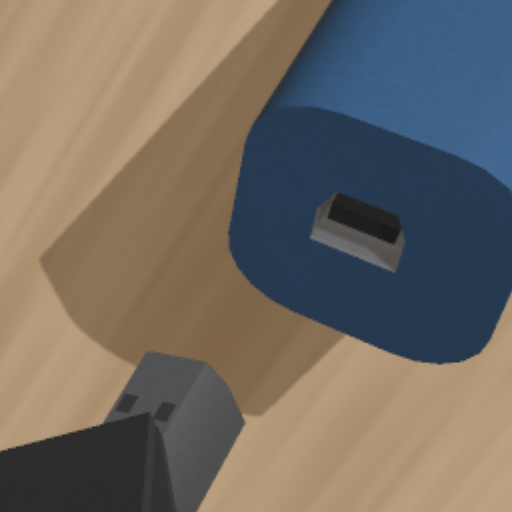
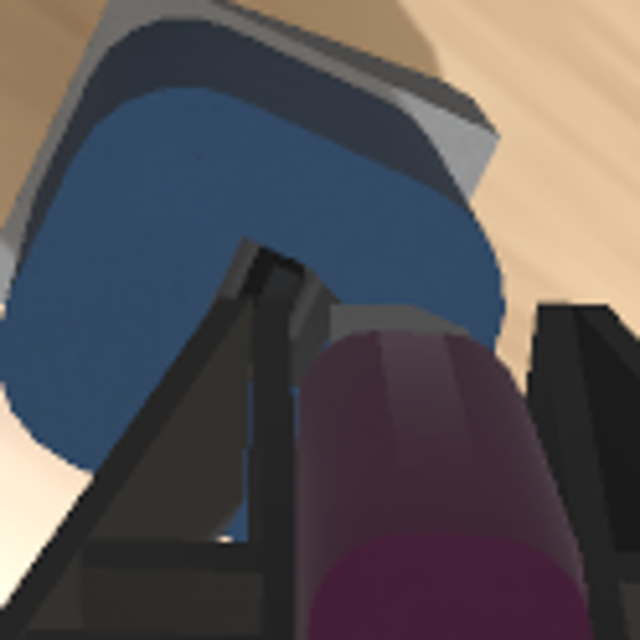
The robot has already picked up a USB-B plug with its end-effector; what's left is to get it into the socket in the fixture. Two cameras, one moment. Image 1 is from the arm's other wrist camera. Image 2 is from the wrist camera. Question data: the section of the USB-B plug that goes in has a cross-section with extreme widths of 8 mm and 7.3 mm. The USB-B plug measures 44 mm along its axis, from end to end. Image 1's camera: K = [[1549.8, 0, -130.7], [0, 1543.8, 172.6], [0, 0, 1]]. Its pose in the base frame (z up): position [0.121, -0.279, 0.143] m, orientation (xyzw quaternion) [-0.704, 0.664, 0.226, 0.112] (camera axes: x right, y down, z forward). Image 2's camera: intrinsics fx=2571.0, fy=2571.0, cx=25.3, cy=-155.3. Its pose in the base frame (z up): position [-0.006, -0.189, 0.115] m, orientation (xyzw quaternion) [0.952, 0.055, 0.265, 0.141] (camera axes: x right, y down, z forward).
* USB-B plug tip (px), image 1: (190, 383)
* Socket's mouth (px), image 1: (359, 229)
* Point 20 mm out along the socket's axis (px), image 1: (273, 387)
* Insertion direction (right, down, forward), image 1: [0.54, -0.66, 0.53]
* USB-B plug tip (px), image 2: (398, 378)
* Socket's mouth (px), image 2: (270, 320)
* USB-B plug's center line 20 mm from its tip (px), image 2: (416, 483)
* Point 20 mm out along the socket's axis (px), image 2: (283, 408)
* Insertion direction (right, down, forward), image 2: [0.06, -0.06, 1.00]
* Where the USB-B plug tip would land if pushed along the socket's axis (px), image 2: (362, 270)
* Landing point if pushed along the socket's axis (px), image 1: (310, 180)
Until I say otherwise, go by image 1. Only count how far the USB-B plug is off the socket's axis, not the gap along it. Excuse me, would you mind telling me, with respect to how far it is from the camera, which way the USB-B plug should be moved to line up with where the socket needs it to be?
Farther from the camera
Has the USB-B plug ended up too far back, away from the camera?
No
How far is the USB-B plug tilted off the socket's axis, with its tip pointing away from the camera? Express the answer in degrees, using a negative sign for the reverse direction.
-3
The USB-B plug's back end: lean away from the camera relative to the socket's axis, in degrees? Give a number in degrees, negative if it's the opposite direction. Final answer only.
3
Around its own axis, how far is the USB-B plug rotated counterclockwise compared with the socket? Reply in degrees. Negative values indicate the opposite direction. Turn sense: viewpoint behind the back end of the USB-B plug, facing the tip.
24
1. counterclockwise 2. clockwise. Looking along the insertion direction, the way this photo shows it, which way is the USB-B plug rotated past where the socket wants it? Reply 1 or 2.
1
